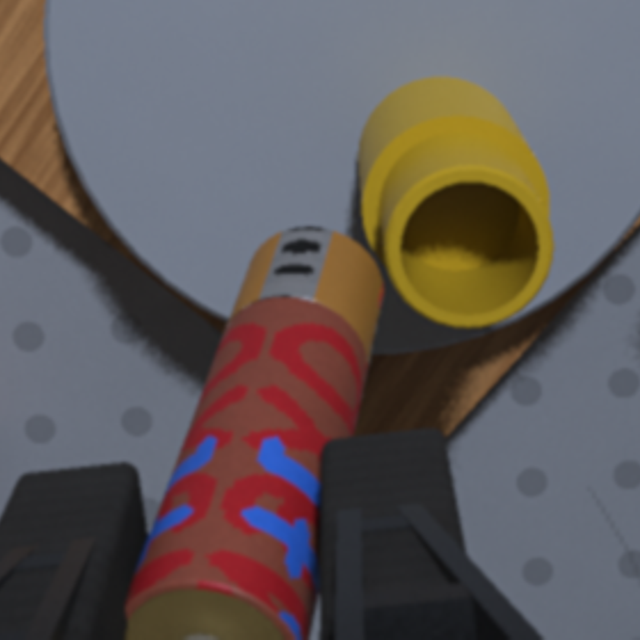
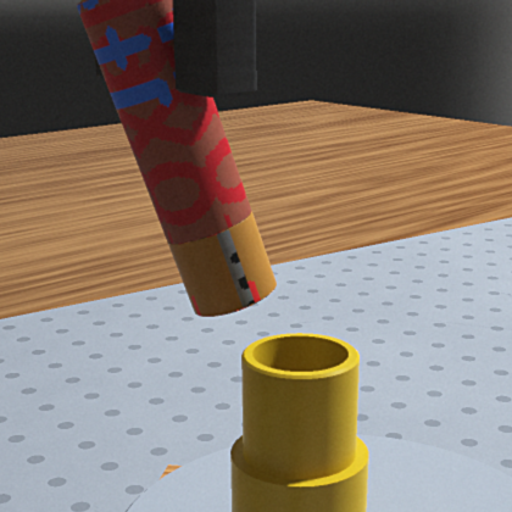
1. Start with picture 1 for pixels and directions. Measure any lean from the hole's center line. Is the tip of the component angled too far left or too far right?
Too far right
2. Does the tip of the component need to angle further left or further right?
Further left
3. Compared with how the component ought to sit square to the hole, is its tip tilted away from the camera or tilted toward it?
Toward it
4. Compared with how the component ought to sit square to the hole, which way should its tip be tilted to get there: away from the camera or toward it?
Away from the camera
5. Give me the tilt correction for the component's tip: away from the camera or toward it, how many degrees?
Away from the camera, 14.5°
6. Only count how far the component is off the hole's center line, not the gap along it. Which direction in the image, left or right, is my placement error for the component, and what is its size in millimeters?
Left, 16.5 mm
